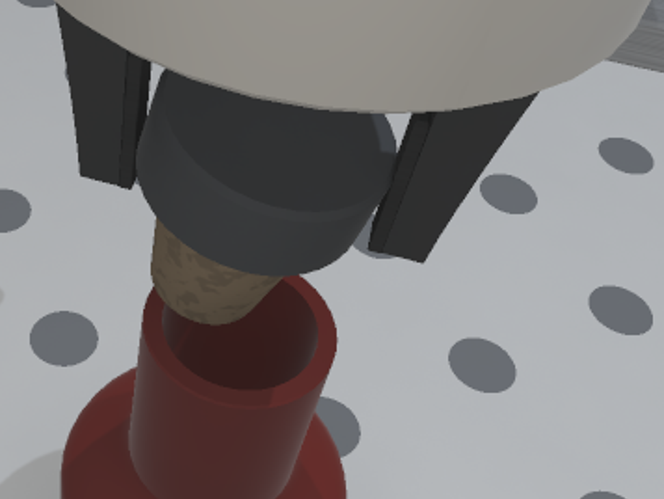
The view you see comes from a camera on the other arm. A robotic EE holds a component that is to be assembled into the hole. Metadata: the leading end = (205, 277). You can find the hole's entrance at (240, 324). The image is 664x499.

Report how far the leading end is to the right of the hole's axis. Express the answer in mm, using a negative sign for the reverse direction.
-8
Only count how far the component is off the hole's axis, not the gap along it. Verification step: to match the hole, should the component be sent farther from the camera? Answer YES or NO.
NO
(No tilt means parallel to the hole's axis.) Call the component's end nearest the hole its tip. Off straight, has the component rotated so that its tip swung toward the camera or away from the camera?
Away from the camera
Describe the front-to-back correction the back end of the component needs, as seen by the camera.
Leaning away from the camera
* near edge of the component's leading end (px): (194, 321)
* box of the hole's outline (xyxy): [162, 264, 318, 390]
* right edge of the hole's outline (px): (317, 340)
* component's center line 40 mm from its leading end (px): (280, 118)
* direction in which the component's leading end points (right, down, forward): [-0.23, 0.59, 0.78]
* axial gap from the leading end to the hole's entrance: 2 mm
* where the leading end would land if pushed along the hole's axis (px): (204, 283)
